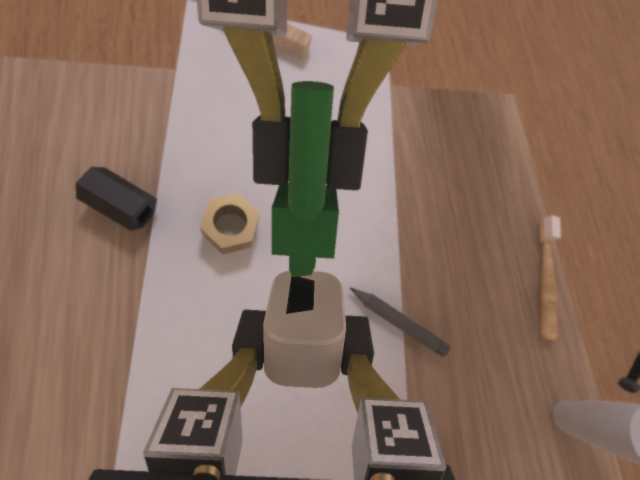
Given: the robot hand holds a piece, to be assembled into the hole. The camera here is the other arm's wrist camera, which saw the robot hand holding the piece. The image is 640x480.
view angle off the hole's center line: 54°
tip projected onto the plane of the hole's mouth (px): [301, 293]
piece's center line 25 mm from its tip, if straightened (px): [307, 192]
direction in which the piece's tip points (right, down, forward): [-0.07, 0.88, 0.46]
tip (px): [303, 264]
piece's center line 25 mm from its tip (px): [307, 192]
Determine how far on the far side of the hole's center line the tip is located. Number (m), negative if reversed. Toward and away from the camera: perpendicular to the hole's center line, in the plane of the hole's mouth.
0.0000
